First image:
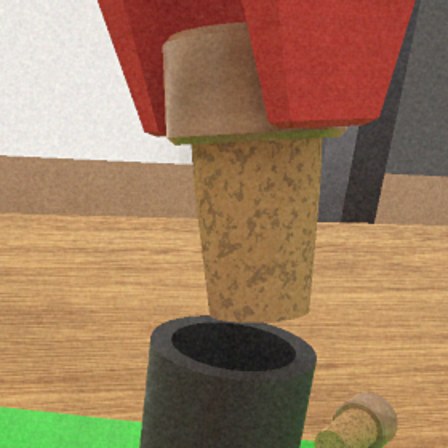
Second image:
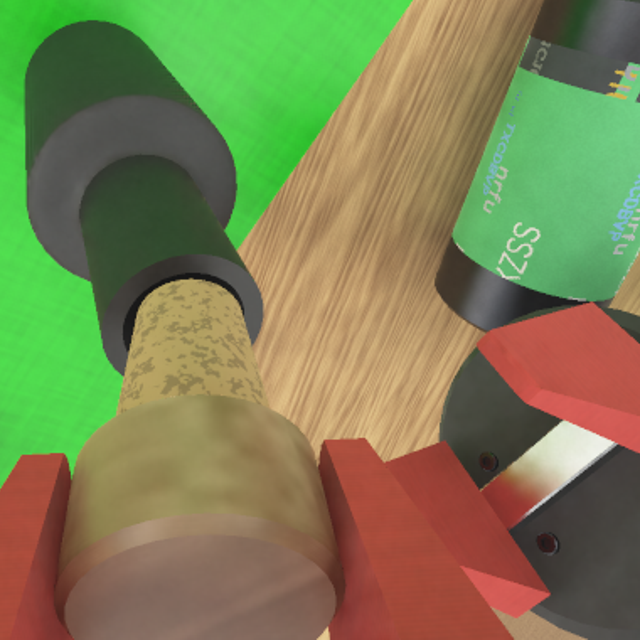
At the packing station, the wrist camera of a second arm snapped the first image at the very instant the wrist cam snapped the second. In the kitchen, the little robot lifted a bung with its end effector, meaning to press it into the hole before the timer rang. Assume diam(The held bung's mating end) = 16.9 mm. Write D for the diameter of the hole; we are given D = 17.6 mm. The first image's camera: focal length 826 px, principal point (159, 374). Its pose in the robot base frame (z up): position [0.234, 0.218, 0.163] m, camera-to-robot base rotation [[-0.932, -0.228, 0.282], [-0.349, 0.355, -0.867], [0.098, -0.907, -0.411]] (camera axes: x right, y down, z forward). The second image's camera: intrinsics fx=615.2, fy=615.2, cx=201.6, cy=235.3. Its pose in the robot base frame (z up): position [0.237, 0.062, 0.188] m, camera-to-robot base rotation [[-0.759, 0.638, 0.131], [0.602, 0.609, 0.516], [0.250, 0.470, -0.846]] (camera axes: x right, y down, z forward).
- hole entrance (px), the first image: (233, 345)
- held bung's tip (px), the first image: (259, 312)
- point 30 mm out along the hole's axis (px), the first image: (265, 124)
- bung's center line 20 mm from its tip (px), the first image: (256, 165)
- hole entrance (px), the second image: (184, 326)
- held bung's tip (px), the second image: (189, 322)
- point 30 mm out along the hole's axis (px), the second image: (253, 506)
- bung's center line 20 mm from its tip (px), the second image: (194, 447)
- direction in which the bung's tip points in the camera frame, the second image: [-0.04, -0.52, 0.85]
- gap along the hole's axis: 4 mm
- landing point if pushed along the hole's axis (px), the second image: (182, 303)
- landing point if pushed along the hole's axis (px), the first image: (254, 341)

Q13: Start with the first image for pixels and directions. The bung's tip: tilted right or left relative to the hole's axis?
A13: right

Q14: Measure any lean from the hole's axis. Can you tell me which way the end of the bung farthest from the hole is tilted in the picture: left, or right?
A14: Left

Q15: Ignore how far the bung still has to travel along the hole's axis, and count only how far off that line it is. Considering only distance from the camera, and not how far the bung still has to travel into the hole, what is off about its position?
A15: It is too far from the camera

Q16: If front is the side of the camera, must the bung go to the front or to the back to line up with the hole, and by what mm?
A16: To the front, 3 mm.

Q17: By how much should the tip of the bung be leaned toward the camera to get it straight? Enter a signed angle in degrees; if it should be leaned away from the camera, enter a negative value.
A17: -7.7°
